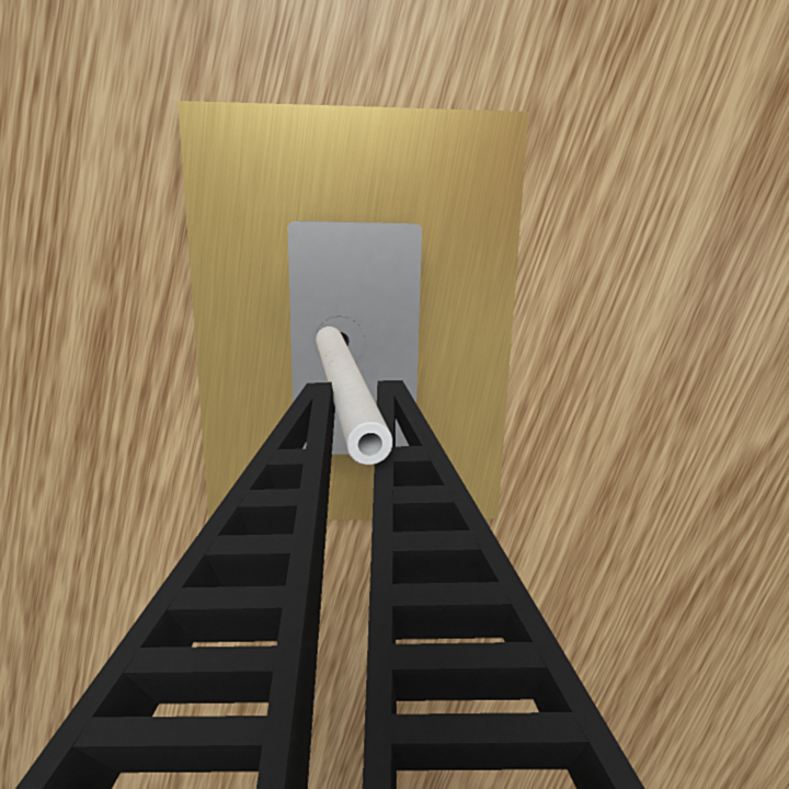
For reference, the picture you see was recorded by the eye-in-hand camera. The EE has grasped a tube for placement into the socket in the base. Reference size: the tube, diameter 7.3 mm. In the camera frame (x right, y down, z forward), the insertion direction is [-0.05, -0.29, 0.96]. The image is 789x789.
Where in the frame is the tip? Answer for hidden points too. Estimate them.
(329, 339)
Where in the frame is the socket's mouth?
(339, 341)
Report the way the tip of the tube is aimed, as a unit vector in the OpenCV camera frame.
[-0.18, -0.29, 0.94]
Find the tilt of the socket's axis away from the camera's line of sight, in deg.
12°
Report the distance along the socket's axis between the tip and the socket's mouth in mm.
Hard to tell when looking along the axis: roughly 69 to 96 mm. A look from the side would settle it.
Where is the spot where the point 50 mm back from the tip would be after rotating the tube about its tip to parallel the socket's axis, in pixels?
(316, 388)
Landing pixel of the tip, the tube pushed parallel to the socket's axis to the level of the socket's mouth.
(339, 298)
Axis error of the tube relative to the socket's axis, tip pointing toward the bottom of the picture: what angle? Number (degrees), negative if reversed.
-1
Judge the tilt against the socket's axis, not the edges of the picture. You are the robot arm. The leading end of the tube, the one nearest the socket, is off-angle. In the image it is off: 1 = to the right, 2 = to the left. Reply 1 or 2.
2
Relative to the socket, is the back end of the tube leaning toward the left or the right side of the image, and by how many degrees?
Toward the right side, 7 degrees
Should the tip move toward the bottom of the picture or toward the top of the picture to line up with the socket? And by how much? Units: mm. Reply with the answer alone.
Down, 18 mm
